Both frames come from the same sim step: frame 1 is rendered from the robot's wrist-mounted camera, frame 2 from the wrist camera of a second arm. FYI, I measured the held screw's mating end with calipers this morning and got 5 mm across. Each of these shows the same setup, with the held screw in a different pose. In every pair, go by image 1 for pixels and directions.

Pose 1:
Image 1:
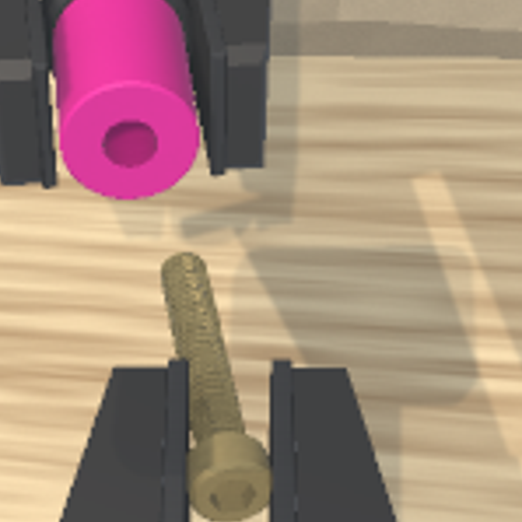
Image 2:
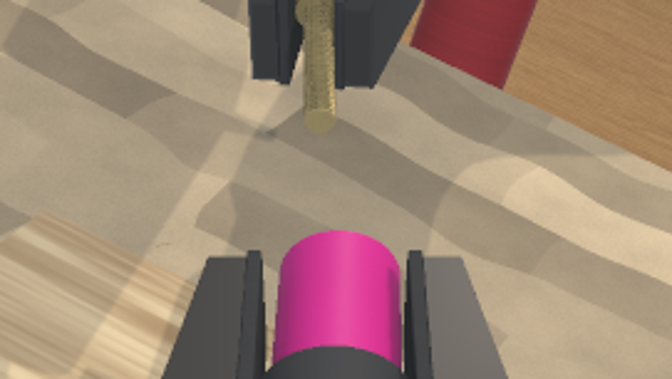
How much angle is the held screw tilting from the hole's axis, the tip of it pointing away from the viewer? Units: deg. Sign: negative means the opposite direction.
+2

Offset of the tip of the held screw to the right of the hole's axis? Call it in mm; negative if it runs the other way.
+4.0

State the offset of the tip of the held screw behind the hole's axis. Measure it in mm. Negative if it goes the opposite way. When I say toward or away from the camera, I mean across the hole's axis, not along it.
-4.0
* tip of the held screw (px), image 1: (183, 270)
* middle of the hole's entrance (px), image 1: (130, 144)

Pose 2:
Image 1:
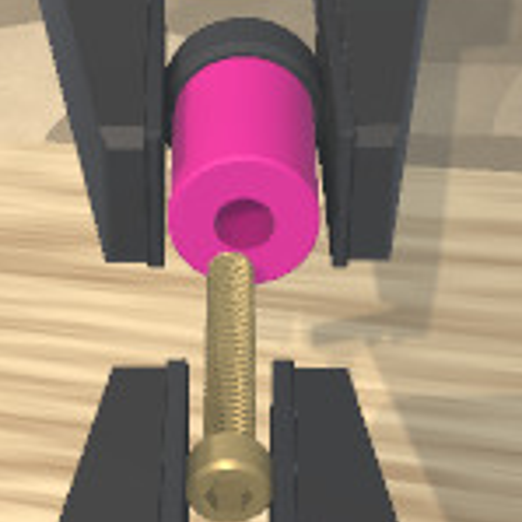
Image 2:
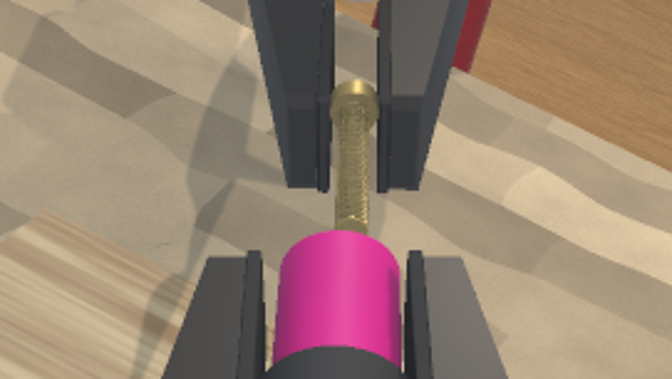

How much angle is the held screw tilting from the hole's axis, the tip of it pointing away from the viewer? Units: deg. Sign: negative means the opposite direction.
-2

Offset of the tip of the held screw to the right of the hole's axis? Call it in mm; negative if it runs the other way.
-1.4

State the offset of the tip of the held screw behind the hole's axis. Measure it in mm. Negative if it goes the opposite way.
-0.2
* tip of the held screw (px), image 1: (230, 269)
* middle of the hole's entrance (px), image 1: (244, 224)

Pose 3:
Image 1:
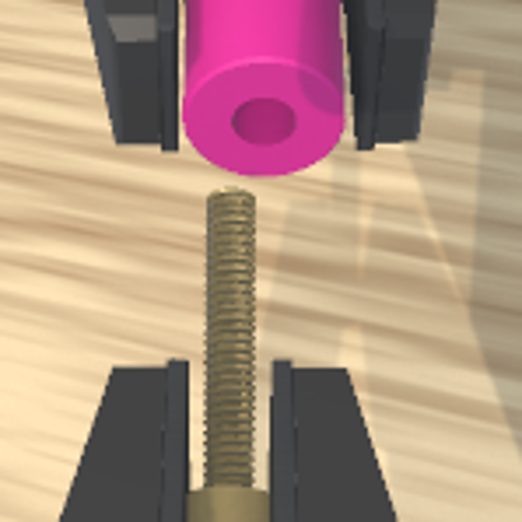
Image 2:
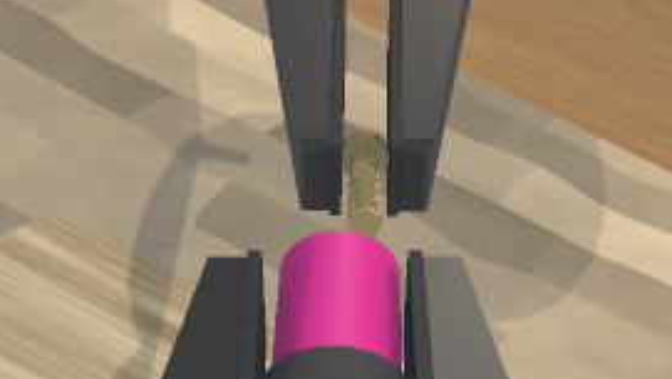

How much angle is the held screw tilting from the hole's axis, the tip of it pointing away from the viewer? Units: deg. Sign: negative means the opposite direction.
-19

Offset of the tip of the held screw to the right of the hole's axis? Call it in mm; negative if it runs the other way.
-3.3

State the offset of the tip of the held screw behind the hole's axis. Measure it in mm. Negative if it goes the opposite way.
-0.2
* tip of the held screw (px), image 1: (230, 197)
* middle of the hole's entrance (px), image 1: (264, 122)

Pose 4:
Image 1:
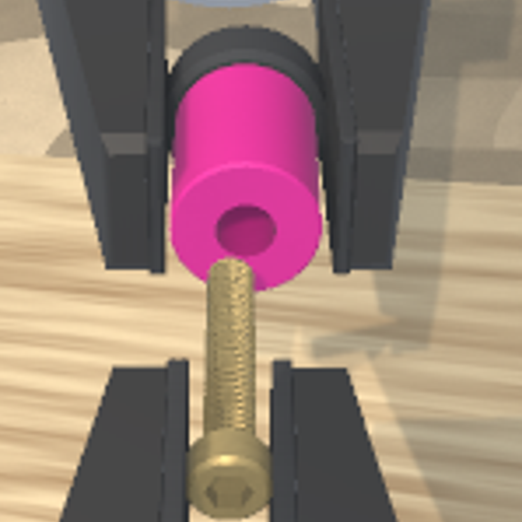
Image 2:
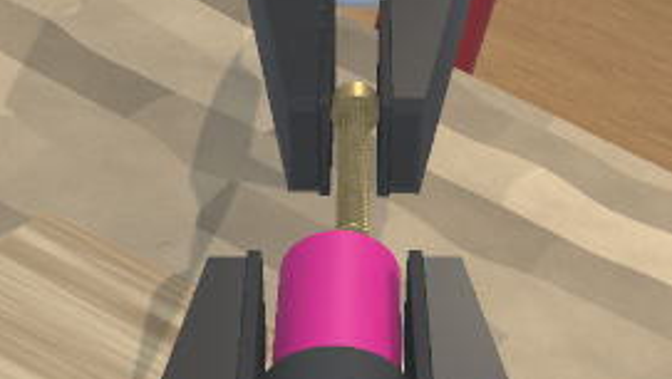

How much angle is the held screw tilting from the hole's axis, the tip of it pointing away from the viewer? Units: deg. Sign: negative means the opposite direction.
0

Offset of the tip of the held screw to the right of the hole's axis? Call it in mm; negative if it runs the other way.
-1.6

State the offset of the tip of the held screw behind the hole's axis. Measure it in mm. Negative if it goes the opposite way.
+0.5
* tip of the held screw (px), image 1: (230, 276)
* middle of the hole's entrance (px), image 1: (245, 231)

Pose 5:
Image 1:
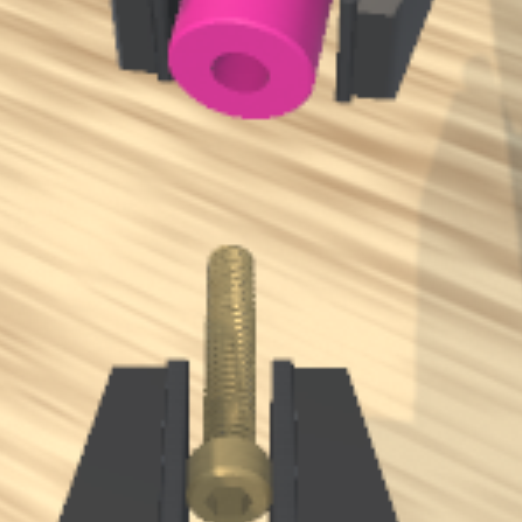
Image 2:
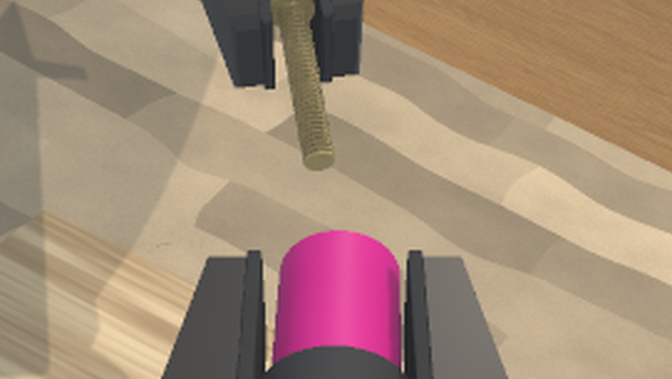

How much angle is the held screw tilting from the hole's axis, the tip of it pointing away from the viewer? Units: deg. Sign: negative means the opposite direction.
+19

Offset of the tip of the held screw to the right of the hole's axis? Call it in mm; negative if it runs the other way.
+3.6

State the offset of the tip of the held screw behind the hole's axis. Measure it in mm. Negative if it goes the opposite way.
-0.7
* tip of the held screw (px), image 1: (230, 261)
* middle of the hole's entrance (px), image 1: (240, 72)

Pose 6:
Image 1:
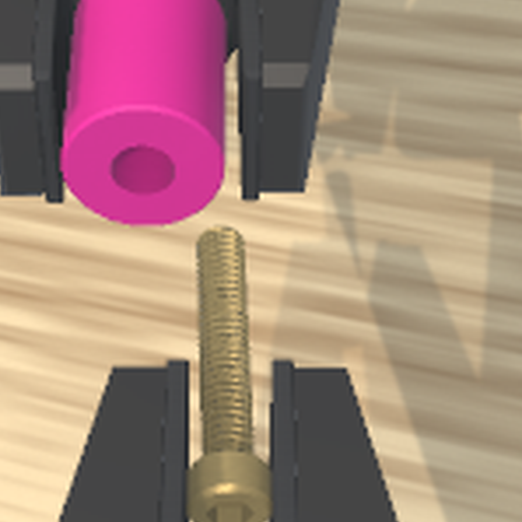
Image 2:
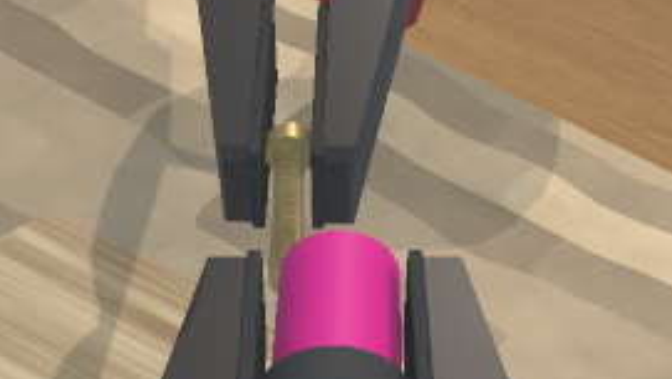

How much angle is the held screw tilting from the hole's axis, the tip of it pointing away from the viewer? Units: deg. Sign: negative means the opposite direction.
0

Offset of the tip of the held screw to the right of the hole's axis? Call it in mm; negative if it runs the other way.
+8.1

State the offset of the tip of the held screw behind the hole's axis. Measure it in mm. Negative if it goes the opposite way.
+5.5
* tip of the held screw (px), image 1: (220, 241)
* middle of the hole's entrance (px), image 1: (142, 170)
